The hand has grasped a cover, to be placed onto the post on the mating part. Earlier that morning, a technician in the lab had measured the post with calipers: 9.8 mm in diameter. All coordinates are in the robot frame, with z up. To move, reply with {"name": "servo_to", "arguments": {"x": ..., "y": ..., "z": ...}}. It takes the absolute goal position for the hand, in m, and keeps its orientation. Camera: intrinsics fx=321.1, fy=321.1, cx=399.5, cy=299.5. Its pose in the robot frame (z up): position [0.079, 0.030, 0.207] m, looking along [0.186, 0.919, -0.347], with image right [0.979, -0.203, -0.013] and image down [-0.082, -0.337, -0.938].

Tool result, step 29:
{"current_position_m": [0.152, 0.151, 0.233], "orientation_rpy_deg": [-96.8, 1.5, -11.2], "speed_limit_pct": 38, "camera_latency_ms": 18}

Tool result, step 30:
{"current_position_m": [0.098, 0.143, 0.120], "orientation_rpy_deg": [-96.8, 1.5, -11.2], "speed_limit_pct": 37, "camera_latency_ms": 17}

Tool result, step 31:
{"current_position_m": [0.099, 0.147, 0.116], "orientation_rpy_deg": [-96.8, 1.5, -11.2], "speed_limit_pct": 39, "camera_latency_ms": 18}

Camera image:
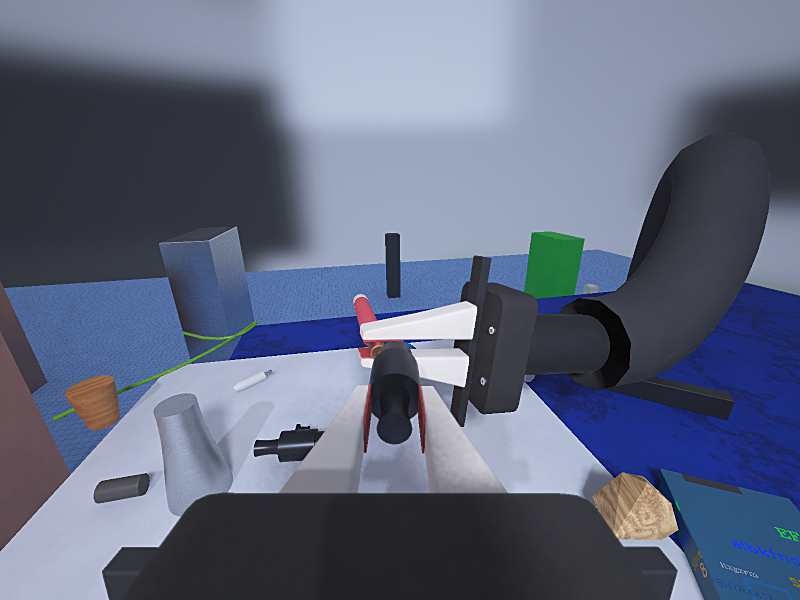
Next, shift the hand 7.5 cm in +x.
{"name": "servo_to", "arguments": {"x": 0.174, "y": 0.147, "z": 0.116}}

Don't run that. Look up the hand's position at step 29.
[0.152, 0.151, 0.233]

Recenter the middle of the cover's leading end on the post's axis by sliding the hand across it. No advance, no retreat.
{"name": "servo_to", "arguments": {"x": 0.090, "y": 0.147, "z": 0.118}}
